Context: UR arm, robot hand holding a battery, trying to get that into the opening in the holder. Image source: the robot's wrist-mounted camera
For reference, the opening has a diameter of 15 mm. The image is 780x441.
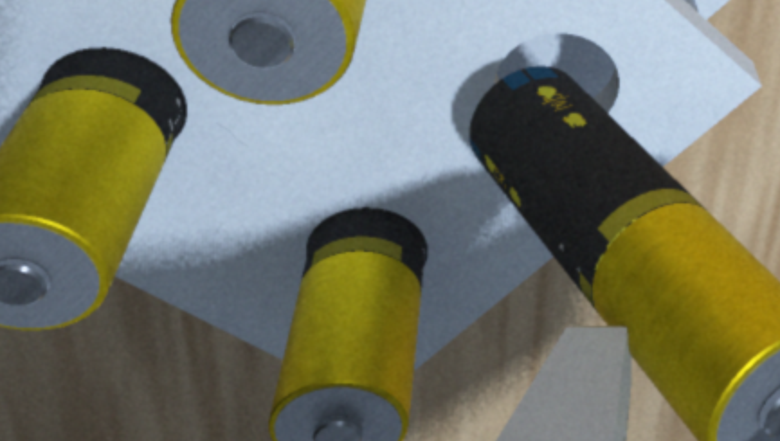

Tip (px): (526, 119)
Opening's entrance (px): (557, 86)
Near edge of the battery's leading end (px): (522, 66)
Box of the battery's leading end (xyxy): [467, 64, 580, 172]
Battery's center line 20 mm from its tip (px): (608, 210)
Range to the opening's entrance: 12.9 cm
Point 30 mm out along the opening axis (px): (569, 257)
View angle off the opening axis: 34 degrees
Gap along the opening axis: 5.2 mm
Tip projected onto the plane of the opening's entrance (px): (525, 94)
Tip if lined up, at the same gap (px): (559, 111)
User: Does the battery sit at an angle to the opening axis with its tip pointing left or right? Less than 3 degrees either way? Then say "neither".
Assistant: Left
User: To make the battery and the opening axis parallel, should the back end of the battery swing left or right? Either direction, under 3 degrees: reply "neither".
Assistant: Left
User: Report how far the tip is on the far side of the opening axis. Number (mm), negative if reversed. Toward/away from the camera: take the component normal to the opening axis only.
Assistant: +0.9
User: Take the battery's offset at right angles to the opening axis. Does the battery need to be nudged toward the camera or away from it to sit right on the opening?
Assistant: Toward it
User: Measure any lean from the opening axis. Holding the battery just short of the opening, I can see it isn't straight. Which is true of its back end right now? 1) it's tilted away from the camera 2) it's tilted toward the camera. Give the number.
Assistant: 2
